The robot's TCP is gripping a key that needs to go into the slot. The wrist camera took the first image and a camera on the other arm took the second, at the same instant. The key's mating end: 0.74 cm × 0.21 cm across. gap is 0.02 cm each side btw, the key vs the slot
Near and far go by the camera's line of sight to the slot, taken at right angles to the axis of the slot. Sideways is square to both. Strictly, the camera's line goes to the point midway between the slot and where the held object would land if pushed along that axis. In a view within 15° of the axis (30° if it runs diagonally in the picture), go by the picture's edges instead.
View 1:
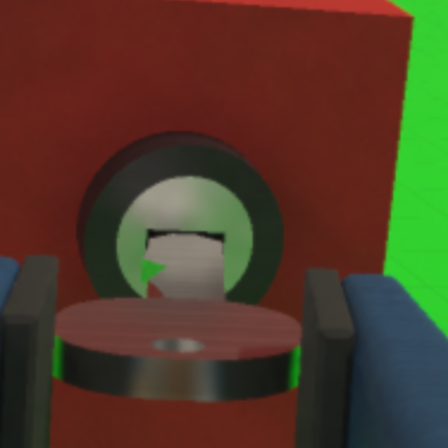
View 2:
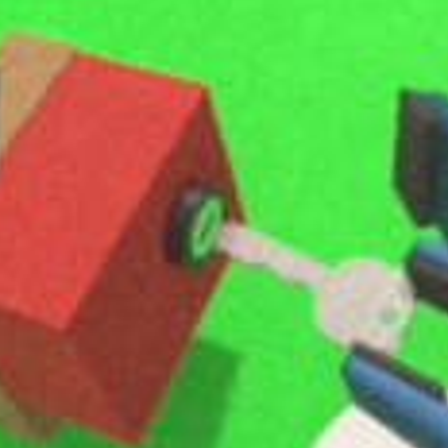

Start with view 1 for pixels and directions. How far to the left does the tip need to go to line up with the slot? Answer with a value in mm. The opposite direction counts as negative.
0
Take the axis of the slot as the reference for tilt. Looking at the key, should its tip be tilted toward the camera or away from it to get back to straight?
toward
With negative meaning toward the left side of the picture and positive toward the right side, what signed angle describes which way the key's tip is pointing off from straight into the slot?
+6°
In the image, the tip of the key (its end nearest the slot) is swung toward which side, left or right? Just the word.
right
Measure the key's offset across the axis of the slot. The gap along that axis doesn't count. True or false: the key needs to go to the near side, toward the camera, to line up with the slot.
False
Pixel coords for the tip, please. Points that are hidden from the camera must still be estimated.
x=183, y=245
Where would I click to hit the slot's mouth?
x=185, y=243
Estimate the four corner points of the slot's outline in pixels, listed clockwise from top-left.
x=146, y=228, x=225, y=232, x=223, y=257, x=144, y=253
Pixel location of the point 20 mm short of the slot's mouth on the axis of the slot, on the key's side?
x=221, y=305
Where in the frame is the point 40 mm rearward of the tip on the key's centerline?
x=177, y=349
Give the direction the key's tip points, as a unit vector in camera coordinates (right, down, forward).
[-0.08, -0.12, 0.99]
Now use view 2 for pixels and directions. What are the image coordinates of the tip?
x=215, y=232
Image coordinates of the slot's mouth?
x=206, y=227
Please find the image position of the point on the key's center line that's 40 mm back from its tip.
x=369, y=308
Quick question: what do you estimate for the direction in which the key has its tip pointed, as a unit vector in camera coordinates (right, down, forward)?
[-0.82, -0.27, 0.50]
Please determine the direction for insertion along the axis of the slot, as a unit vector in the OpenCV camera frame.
[-0.92, -0.20, 0.35]
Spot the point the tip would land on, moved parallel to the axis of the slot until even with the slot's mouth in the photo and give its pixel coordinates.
x=205, y=229
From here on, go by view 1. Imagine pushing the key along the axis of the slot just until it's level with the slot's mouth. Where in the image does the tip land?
x=179, y=237
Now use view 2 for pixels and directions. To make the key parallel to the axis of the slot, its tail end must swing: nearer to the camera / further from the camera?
Further
